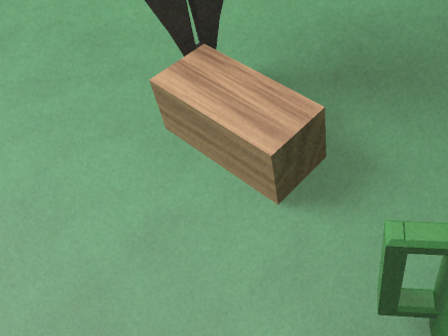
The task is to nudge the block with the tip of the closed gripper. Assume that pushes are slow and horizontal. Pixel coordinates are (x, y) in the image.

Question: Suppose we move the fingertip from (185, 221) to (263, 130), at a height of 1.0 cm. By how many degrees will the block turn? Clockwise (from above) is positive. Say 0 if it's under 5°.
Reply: -41
